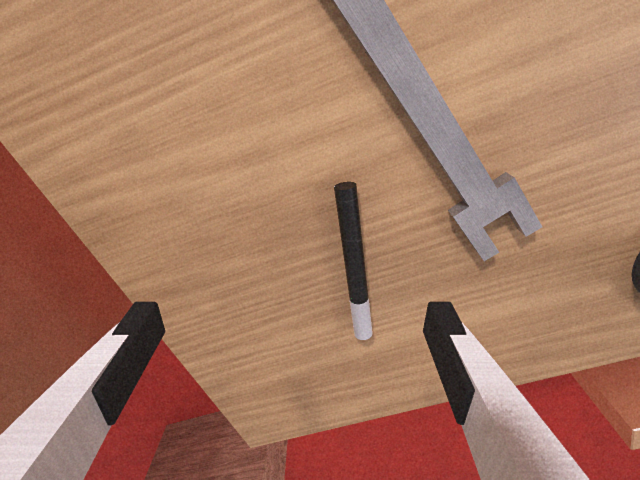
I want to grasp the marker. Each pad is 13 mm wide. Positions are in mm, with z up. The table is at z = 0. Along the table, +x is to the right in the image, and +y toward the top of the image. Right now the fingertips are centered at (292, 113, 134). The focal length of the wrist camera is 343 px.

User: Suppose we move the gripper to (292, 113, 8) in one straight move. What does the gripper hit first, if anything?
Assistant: Nothing

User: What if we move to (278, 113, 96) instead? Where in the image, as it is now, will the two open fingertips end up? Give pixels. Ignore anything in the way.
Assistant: (164, 264) and (375, 264)

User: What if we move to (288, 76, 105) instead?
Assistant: (191, 334) and (390, 334)
